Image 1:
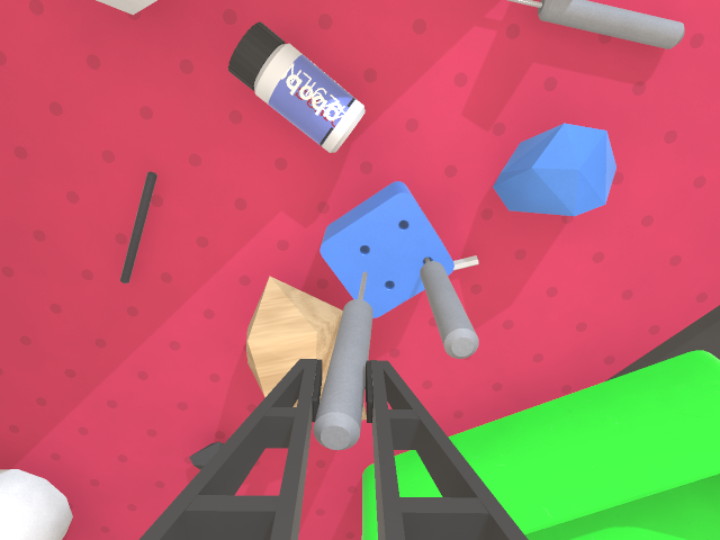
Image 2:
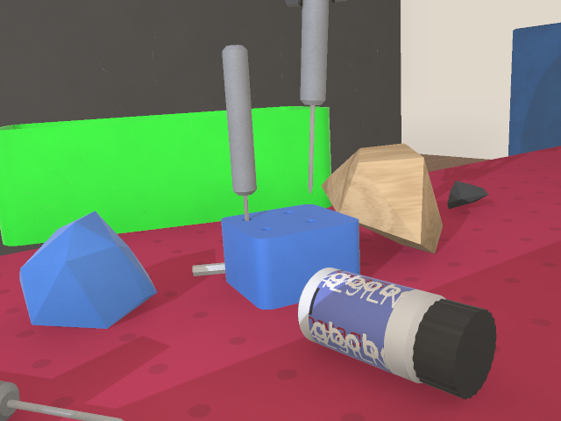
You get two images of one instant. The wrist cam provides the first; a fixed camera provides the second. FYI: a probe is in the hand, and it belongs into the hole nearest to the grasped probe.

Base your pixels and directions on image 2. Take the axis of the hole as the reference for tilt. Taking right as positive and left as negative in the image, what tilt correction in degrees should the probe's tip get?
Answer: 4°
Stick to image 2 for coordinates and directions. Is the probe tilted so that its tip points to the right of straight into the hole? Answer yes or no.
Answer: no
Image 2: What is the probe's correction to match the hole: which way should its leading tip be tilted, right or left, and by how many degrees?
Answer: Right, 4 degrees
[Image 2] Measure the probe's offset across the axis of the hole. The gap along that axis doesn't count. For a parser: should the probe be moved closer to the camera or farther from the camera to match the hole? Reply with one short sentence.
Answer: It should be moved closer to the camera.
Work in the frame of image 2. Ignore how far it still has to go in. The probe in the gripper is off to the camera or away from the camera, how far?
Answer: Away from the camera, 6.4 mm.
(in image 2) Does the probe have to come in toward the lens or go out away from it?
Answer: in
